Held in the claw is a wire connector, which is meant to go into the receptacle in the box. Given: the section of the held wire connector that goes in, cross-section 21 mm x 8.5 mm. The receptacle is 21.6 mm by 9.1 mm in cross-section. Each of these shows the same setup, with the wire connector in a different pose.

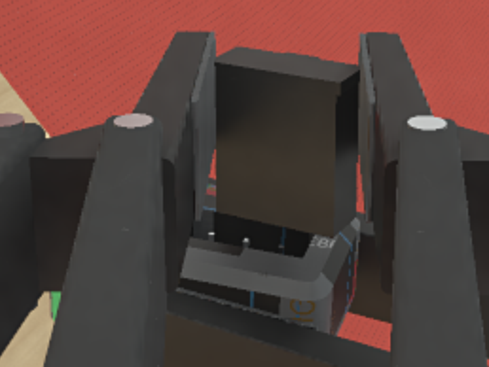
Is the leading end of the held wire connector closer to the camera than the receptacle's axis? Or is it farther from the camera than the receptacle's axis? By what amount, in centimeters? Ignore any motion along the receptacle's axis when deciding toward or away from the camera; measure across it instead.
0.1 cm closer
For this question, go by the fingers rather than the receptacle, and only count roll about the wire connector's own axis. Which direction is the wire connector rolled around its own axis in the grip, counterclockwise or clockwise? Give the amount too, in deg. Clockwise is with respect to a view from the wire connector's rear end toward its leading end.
26 degrees clockwise
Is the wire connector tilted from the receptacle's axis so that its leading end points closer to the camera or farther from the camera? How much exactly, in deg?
6 degrees closer
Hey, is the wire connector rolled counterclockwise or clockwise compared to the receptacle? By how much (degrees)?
12 degrees clockwise
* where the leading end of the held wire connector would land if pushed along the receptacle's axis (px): (285, 237)
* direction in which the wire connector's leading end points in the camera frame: [-0.01, 0.94, 0.34]

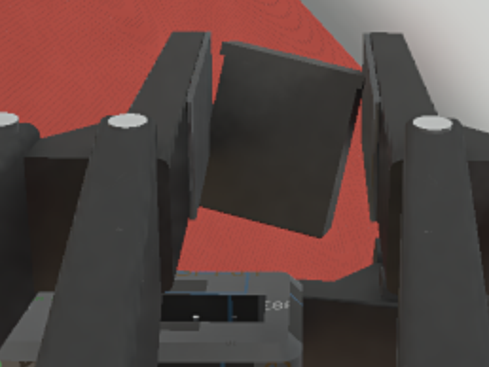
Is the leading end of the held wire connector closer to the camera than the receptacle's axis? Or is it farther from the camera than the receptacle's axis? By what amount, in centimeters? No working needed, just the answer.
0.6 cm farther
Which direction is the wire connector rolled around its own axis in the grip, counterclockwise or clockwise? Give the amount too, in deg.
11 degrees clockwise
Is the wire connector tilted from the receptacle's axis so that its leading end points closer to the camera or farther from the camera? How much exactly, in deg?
10 degrees closer
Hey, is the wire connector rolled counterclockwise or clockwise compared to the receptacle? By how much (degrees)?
12 degrees clockwise
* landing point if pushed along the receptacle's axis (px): (262, 288)
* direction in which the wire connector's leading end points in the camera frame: [-0.22, 0.97, 0.12]

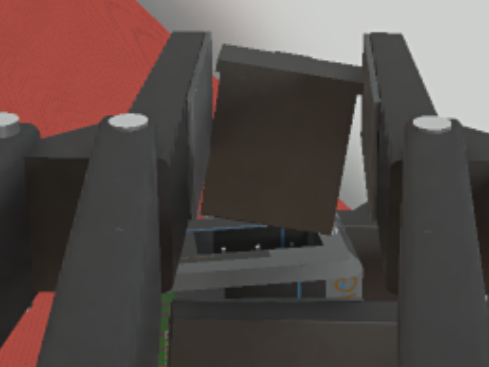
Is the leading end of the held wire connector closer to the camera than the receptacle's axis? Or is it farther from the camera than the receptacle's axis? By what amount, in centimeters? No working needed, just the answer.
1.3 cm closer
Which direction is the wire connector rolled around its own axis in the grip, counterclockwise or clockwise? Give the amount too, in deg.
2 degrees clockwise
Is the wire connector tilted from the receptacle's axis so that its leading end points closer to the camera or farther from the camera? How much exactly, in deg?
1 degree closer
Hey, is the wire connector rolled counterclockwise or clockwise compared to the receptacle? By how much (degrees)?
12 degrees clockwise
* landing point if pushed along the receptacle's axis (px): (267, 273)
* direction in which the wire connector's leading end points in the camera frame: [-0.16, 0.94, 0.31]

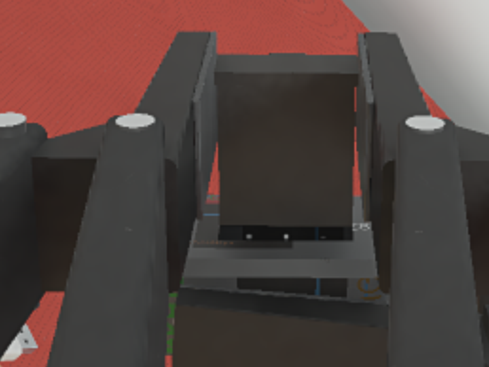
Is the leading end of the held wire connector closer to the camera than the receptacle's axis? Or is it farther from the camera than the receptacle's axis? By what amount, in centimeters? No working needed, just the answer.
0.0 cm
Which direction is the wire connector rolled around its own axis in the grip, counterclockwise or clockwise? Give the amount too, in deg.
0 degrees
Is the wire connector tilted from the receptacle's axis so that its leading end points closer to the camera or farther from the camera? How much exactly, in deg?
0 degrees
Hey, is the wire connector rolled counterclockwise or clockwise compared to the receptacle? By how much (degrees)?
0 degrees
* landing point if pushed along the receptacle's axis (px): (286, 228)
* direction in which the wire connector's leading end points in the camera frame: [-0.01, 0.94, 0.34]

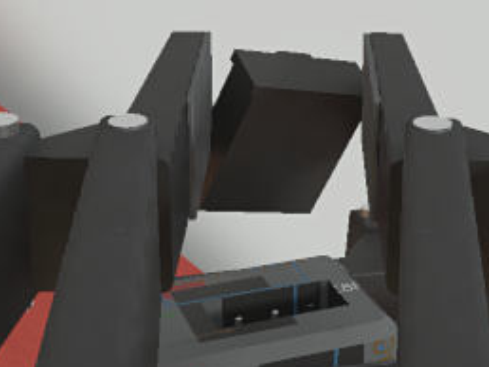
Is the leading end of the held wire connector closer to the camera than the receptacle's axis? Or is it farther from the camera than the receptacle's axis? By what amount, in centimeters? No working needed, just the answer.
1.4 cm farther
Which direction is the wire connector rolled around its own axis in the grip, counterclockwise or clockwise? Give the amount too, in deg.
25 degrees counterclockwise
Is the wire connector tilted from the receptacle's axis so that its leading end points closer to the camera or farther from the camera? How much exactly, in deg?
15 degrees farther
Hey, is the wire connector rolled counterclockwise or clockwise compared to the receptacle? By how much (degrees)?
6 degrees counterclockwise
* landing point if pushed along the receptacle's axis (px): (247, 262)
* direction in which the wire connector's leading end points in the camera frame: [-0.39, 0.77, 0.51]

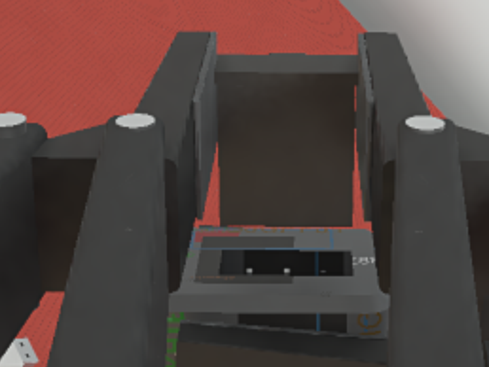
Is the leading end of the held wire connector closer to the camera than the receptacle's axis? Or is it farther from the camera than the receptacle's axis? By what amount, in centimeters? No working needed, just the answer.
0.0 cm
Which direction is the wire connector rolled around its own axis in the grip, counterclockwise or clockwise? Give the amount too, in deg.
0 degrees
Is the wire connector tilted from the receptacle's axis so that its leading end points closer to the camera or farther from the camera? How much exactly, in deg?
0 degrees
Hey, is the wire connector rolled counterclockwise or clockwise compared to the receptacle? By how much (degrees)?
0 degrees
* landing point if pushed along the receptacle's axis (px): (286, 262)
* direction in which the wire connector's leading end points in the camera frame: [-0.01, 0.94, 0.34]
